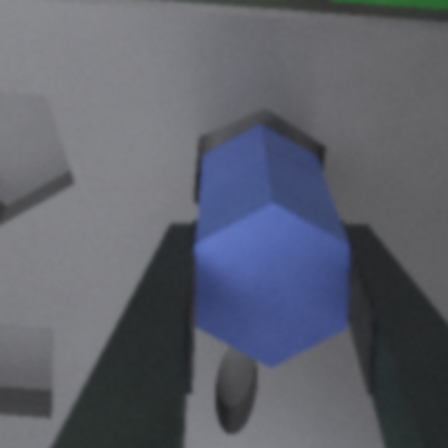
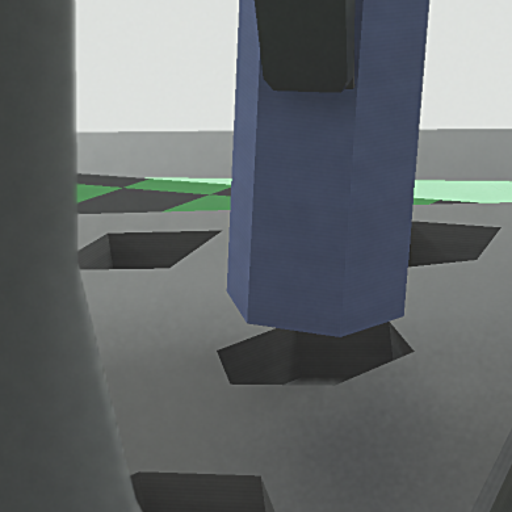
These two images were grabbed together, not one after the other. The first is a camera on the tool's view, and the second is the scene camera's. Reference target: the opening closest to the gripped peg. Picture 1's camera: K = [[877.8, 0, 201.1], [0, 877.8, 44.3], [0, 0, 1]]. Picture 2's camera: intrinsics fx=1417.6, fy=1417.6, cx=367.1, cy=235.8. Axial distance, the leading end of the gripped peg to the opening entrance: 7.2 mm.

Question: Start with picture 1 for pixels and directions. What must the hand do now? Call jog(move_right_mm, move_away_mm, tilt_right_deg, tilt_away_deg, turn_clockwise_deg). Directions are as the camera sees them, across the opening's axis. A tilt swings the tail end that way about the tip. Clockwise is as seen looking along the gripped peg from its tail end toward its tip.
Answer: jog(0.1, 1.0, -1, 10, 5)
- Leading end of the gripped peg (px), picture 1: (259, 187)
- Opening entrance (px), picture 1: (258, 174)
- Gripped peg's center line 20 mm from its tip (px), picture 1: (263, 223)
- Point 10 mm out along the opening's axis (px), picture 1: (260, 198)
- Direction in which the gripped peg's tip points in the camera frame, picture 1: [0.03, -0.16, 0.99]
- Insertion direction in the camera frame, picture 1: [0.02, -0.33, 0.94]
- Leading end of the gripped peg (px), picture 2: (314, 303)
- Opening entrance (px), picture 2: (313, 351)
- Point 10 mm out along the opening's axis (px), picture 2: (305, 285)
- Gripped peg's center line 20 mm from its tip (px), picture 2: (322, 169)
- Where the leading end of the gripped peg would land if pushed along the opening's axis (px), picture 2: (319, 350)
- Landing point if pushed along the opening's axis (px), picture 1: (258, 170)

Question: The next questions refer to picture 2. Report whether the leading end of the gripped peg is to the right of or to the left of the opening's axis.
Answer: Right

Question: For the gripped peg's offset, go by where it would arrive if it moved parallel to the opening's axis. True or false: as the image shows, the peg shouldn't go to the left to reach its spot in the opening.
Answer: False
